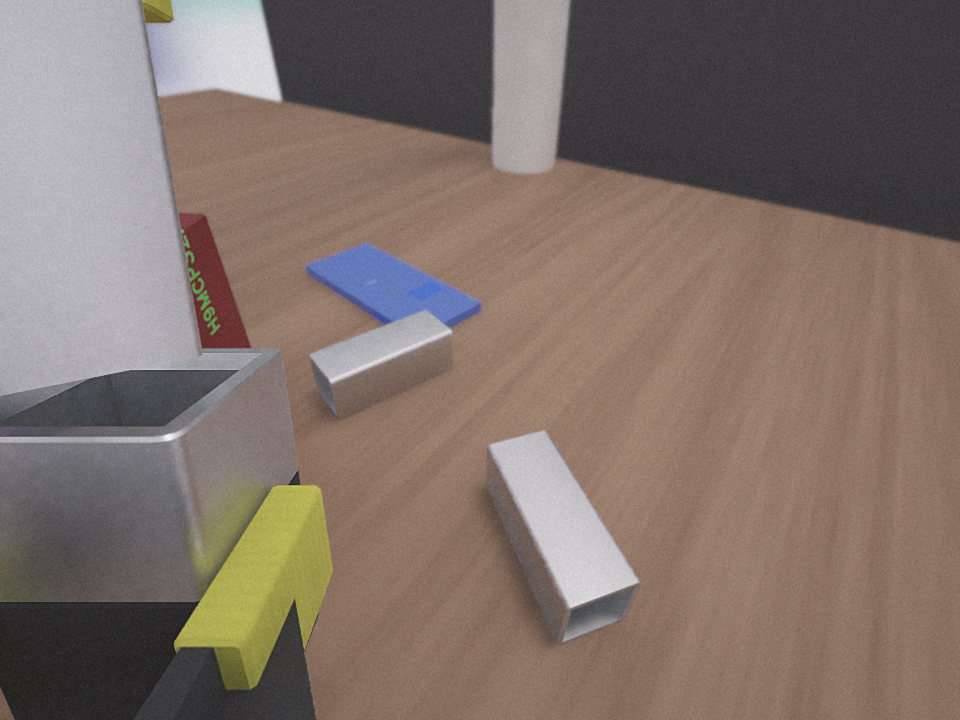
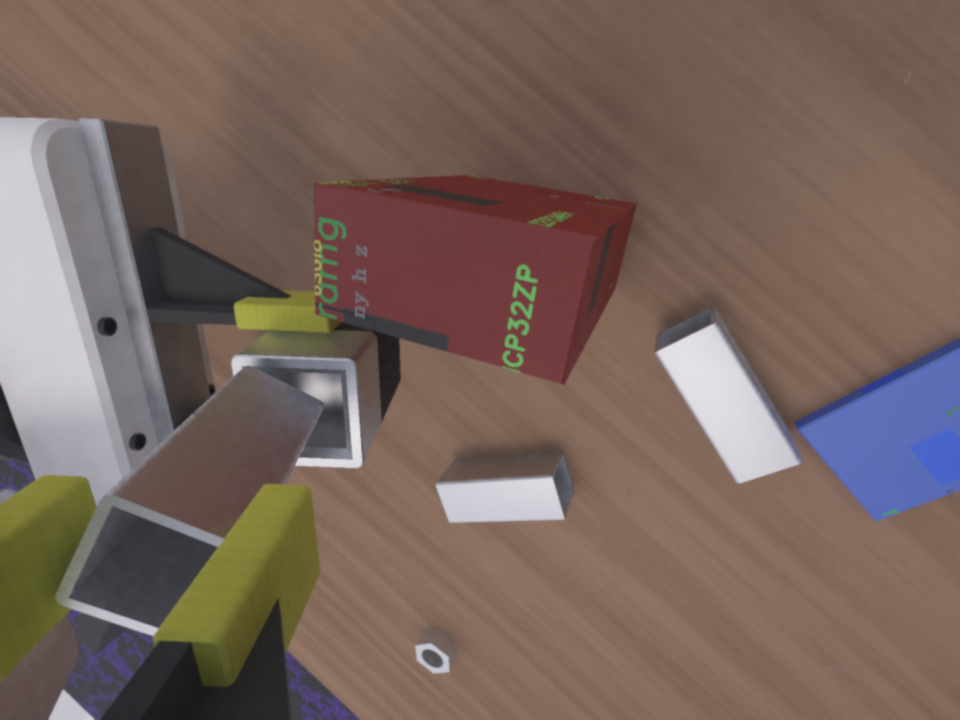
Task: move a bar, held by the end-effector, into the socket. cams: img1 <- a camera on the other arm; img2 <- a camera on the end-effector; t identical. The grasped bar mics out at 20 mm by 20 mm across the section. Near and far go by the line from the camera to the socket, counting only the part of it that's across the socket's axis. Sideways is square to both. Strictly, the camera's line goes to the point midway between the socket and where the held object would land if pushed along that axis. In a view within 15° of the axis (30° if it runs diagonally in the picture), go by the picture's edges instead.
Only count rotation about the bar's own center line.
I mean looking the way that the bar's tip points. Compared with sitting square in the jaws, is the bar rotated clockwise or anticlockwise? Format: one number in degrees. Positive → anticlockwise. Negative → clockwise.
-30

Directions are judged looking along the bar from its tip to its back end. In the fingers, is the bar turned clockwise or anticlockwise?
Anticlockwise

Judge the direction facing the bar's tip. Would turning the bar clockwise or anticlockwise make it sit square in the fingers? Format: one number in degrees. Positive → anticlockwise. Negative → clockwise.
-30
